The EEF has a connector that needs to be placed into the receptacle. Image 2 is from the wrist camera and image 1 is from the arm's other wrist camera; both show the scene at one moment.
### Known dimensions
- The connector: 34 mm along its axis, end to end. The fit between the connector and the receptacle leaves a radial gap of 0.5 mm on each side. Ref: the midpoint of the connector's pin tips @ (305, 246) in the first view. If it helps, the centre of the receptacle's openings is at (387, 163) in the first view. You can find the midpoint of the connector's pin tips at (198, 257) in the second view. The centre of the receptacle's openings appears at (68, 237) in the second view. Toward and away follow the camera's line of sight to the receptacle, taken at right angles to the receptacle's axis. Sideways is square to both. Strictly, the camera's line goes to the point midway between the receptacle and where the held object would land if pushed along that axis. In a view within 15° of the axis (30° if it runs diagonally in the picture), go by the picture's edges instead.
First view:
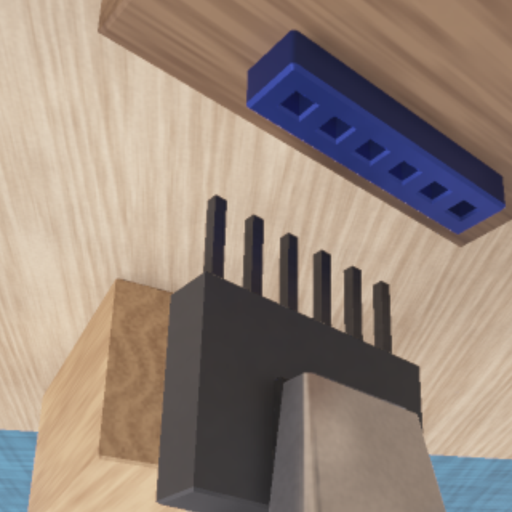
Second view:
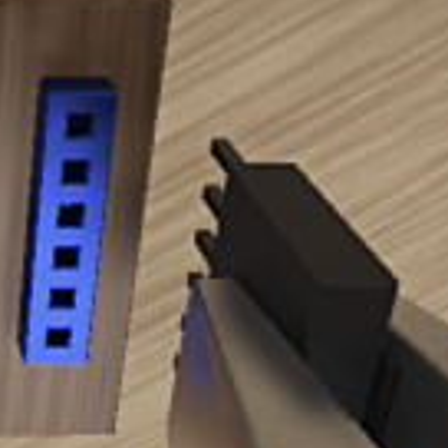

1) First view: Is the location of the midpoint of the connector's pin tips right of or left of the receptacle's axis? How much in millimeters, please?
Left, 9.2 mm

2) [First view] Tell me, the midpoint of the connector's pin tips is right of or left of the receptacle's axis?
Left

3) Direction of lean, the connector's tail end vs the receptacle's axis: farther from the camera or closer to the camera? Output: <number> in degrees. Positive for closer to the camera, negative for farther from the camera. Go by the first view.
0.0
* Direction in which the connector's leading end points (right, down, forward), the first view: [0.00, -0.93, 0.37]

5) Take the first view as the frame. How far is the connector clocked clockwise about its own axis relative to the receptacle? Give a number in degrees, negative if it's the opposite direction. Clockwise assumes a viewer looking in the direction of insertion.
0.6
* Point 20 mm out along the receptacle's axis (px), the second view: (109, 335)

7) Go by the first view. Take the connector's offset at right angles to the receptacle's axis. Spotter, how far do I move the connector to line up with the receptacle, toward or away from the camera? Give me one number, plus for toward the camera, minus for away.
+9.0 mm
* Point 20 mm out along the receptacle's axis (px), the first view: (393, 327)
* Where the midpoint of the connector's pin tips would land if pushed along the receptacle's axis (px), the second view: (187, 239)
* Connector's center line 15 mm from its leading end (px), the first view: (305, 362)
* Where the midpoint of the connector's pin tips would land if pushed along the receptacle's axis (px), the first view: (305, 215)

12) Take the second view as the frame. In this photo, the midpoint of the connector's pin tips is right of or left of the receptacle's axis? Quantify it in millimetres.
Right, 11.0 mm
